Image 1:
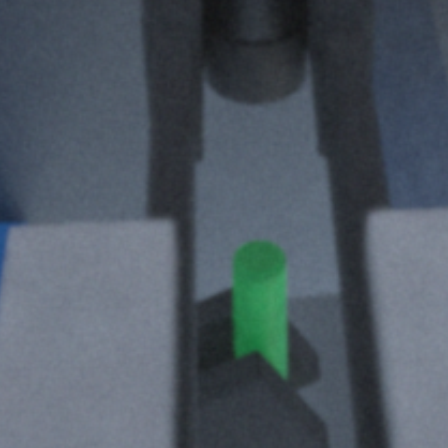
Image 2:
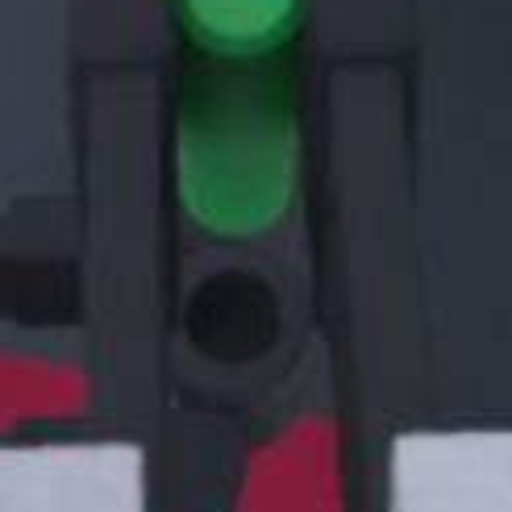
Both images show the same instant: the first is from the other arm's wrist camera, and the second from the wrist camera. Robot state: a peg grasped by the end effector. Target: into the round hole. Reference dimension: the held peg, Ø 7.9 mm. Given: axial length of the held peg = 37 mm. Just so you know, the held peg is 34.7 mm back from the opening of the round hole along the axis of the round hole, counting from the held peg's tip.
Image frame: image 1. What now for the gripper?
It's lined up and straight, so guide it straight in.
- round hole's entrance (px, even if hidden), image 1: [256, 72]
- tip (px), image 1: [259, 256]
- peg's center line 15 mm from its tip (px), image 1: [260, 324]
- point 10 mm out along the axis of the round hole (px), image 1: [257, 129]
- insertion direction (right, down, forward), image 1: [0.01, -0.82, -0.57]
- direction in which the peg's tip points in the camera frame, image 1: [0.01, -0.82, -0.57]
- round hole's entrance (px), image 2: [233, 316]
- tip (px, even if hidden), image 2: [236, 186]
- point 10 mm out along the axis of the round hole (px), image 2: [234, 283]
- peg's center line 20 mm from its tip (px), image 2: [237, 89]
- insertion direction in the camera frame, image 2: [-0.03, 0.41, 0.91]
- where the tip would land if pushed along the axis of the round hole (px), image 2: [233, 316]
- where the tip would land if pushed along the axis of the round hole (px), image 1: [256, 72]
